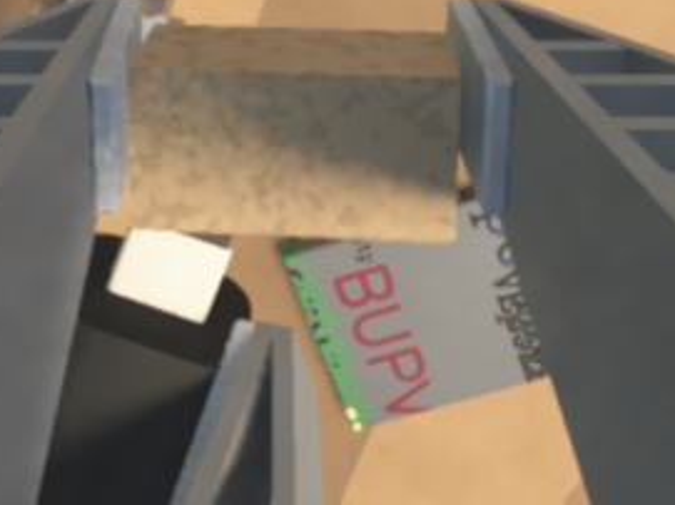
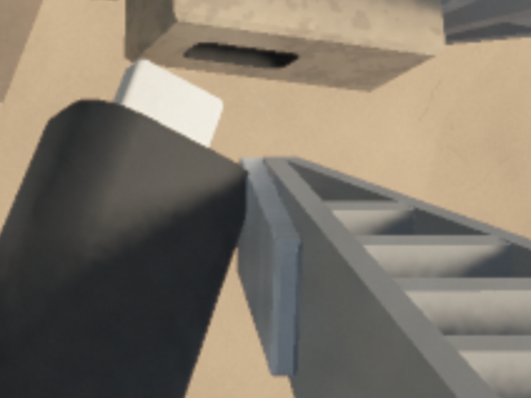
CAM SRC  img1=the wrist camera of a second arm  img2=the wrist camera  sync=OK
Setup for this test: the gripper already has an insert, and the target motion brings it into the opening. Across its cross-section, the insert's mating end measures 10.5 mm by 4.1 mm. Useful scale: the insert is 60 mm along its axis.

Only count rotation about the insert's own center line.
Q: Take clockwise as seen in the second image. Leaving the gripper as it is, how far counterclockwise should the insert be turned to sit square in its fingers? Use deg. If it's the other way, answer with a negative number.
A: 22

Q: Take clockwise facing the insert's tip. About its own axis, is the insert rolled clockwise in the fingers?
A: No

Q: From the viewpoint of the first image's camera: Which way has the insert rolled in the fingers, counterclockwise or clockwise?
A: Counterclockwise
